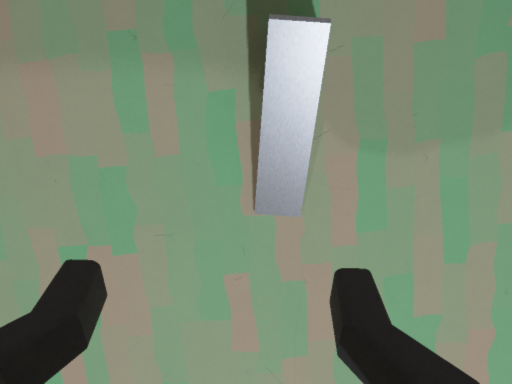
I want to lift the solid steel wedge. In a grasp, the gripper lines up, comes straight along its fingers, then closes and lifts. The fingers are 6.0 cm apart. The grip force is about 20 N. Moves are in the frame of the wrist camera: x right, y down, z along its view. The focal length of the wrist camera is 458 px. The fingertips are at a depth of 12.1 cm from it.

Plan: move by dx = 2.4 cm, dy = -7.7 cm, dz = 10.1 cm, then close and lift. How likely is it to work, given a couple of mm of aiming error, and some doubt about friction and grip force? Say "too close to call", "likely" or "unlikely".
likely

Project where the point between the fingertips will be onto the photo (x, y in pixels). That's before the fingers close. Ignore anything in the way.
(285, 83)

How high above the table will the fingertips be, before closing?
2.3 cm

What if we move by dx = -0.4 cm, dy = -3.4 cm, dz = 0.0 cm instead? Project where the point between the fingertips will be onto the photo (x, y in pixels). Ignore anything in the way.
(203, 154)

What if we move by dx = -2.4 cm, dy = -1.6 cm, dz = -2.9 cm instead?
(86, 231)

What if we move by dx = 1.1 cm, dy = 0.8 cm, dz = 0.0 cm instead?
(261, 315)

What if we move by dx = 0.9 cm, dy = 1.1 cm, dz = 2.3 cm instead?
(253, 304)

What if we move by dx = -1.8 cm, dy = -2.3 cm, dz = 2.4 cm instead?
(168, 194)

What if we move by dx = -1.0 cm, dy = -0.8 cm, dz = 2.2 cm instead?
(191, 244)

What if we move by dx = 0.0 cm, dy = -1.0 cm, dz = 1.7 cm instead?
(222, 239)

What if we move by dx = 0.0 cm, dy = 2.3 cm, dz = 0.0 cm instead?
(217, 372)
